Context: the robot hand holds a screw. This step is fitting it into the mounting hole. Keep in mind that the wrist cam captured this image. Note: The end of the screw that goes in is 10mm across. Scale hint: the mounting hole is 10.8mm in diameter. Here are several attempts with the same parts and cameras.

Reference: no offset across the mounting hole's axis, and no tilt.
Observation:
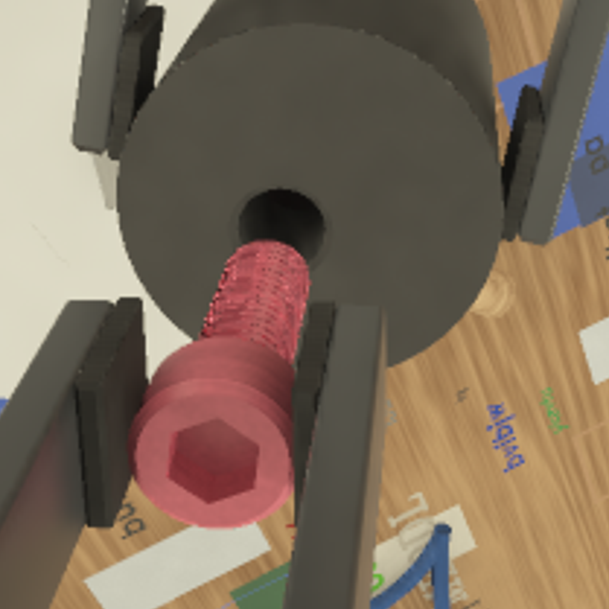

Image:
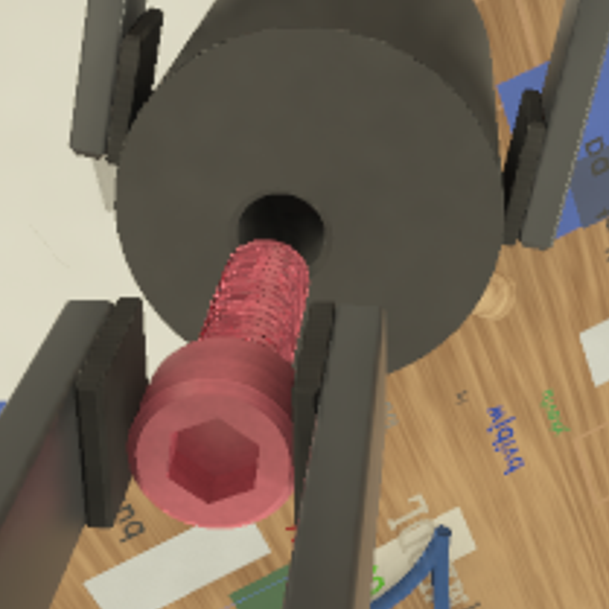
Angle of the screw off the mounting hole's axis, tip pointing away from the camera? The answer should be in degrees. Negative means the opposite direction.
0.0
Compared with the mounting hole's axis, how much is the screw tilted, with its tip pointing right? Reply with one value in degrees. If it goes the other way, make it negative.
-0.1
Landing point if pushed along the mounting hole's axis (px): [279, 236]

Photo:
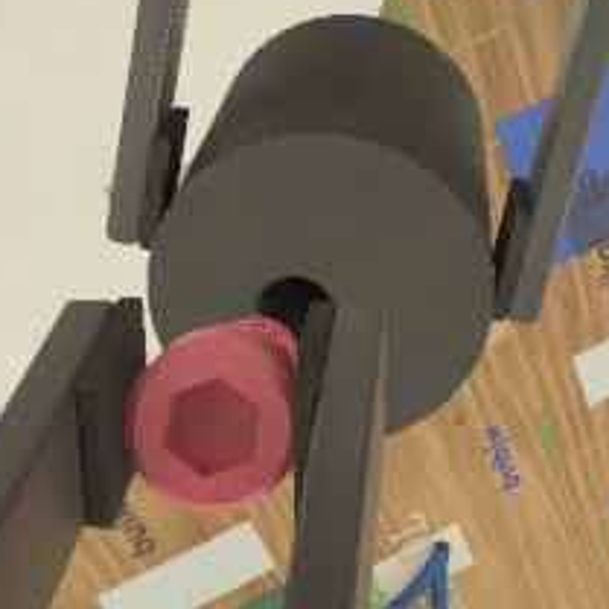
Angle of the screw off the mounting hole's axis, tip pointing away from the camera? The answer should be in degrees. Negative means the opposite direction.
19.1
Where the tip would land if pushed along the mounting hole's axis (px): [286, 253]

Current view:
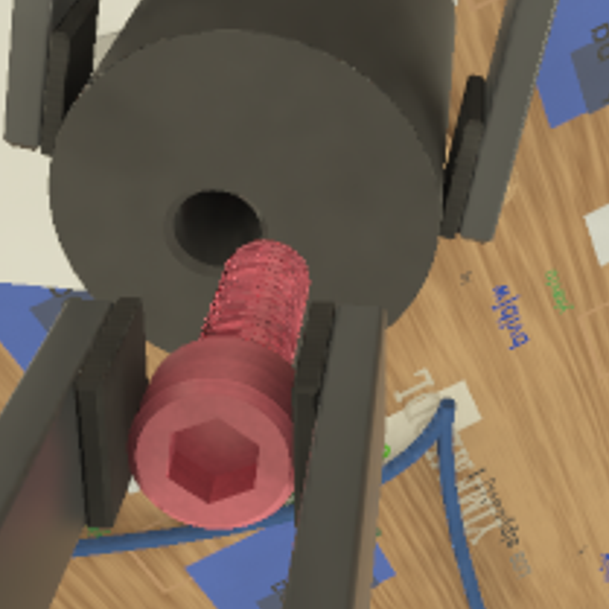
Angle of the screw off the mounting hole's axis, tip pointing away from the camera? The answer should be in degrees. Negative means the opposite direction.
7.3
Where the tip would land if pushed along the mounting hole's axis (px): [281, 228]

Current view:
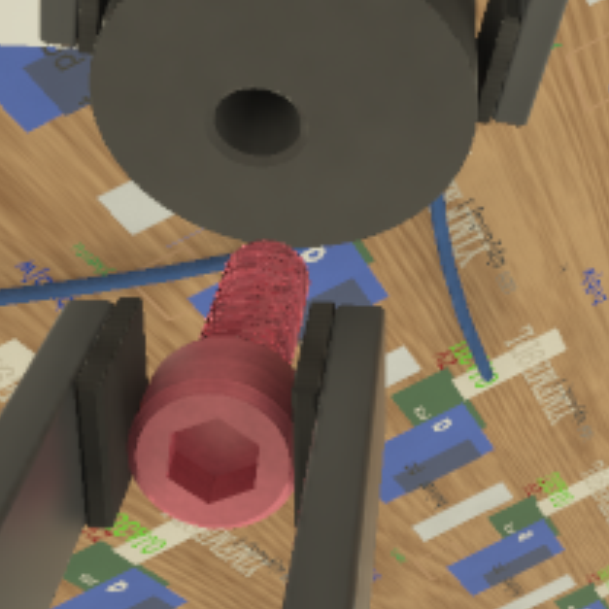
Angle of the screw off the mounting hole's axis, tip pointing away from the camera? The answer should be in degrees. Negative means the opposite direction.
20.1
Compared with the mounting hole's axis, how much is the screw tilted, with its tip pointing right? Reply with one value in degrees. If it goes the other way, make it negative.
4.0
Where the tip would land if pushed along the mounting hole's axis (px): [285, 154]
